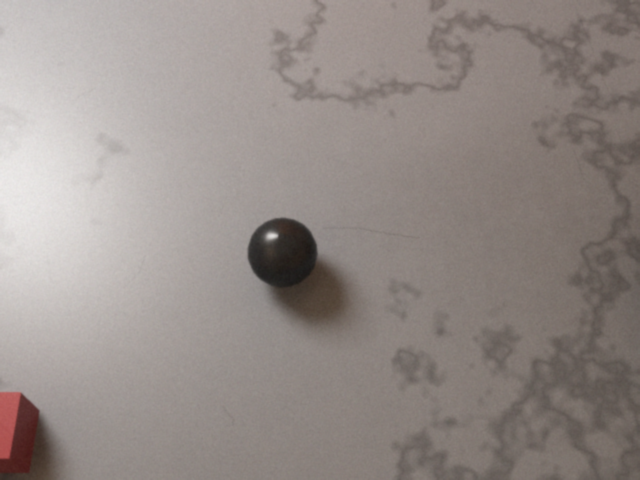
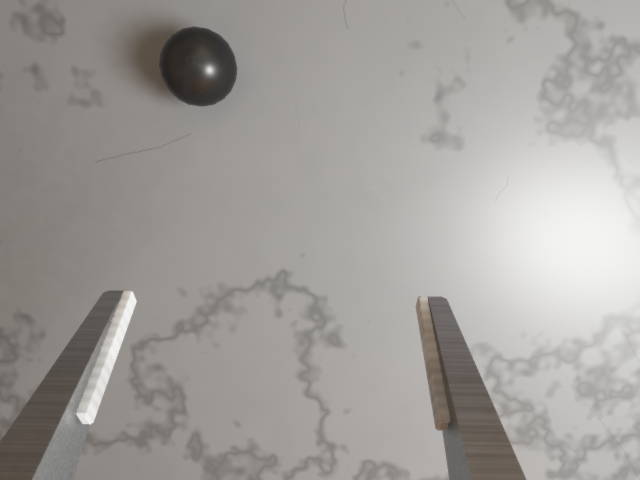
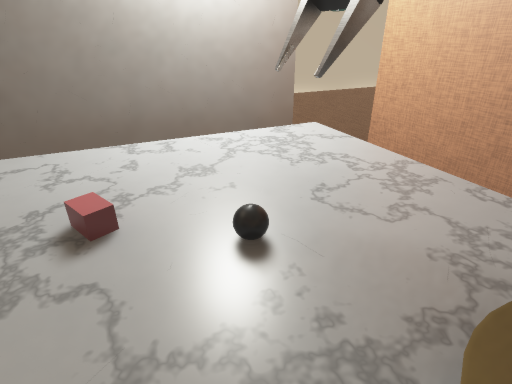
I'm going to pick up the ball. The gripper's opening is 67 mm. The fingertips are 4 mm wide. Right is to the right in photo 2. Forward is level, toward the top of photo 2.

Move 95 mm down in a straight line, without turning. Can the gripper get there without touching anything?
Yes.
